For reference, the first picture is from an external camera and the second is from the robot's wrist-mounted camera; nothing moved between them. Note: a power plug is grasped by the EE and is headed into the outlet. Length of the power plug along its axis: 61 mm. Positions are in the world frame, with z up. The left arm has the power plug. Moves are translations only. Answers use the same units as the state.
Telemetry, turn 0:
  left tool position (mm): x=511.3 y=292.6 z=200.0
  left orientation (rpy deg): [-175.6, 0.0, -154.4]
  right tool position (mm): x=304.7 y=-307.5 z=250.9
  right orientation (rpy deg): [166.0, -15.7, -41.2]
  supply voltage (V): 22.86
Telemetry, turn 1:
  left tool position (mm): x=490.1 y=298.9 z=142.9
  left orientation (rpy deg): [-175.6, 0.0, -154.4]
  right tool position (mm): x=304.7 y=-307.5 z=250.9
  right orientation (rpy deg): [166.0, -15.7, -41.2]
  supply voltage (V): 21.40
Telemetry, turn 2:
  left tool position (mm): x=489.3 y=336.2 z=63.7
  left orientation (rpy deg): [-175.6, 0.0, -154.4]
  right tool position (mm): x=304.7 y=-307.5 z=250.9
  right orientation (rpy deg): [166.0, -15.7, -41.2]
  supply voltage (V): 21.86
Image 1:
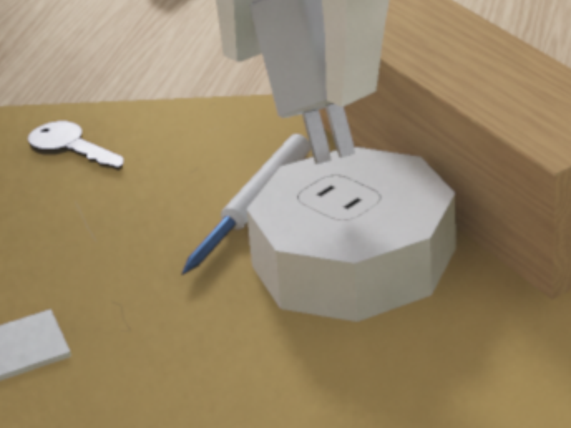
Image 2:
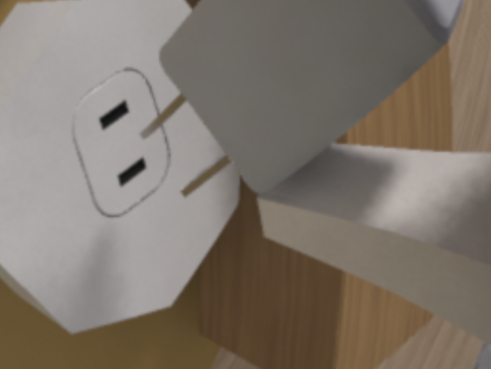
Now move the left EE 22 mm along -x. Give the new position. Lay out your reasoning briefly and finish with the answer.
Now at x=489.3 y=336.2 z=63.7
Move by x=-22.0 y=0.0 z=0.0
x: 489.3 - 22.0 = 467.3
y: 336.2 + 0.0 = 336.2
z: 63.7 + 0.0 = 63.7
Final answer: x=467.3 y=336.2 z=63.7
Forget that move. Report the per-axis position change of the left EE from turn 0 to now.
x=-22.0 y=43.6 z=-136.3
